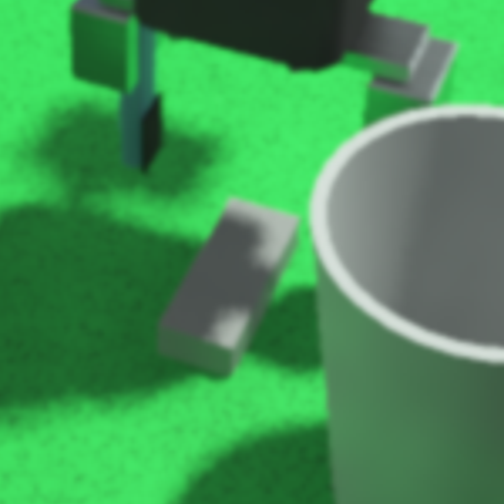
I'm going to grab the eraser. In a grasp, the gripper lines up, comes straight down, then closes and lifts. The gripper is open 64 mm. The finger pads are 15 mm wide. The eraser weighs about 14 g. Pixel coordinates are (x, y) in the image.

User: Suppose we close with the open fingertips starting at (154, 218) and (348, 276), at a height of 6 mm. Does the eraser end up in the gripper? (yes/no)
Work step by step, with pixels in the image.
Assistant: Way in: clear.
The fingers overlap it by 6 mm from their tips.
Width at the pads: 22 mm
Once gripped, the pads press on it head-on.
Weight: about 14 g
Center of mass: (231, 283), 17 mm horizontally from the middle of where it's gripped
The pads can hold that.
Answer: yes
